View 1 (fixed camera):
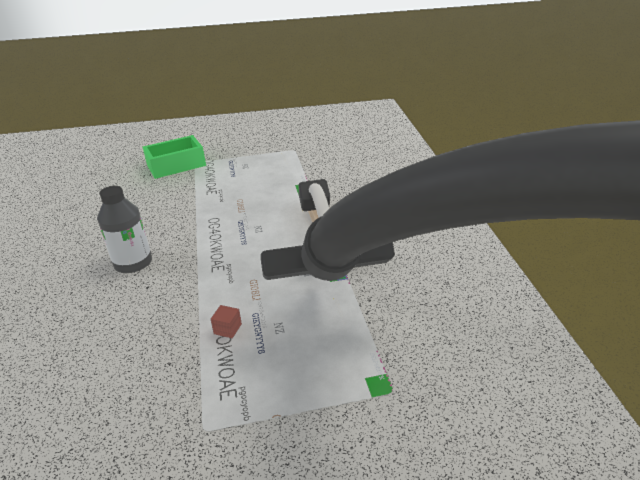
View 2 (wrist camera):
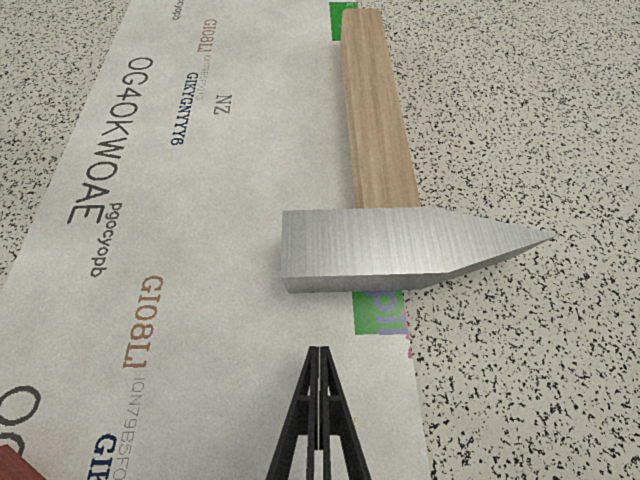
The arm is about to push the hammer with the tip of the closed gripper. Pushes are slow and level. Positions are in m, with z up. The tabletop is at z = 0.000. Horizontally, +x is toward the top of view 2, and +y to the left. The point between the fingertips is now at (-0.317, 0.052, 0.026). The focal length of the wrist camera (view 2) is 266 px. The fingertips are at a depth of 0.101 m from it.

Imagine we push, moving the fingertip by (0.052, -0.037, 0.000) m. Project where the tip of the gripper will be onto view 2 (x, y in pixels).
(399, 233)

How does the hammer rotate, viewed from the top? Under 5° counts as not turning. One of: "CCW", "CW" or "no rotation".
no rotation

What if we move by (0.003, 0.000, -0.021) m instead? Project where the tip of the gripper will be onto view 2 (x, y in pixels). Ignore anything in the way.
(319, 351)

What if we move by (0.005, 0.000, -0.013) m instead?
(319, 345)
